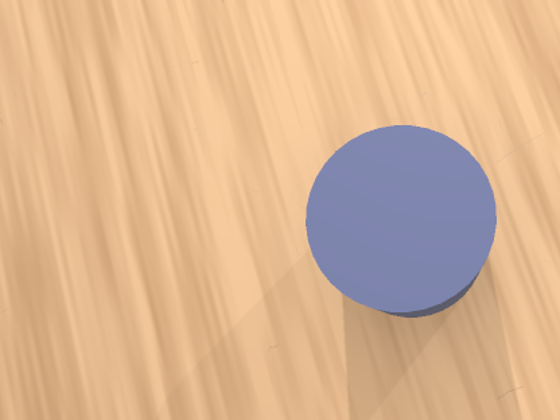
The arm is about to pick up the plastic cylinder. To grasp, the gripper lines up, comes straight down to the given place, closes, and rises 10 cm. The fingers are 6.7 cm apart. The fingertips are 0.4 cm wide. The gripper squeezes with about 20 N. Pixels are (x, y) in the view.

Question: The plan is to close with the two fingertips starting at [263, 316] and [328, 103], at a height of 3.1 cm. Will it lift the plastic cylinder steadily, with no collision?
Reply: No.
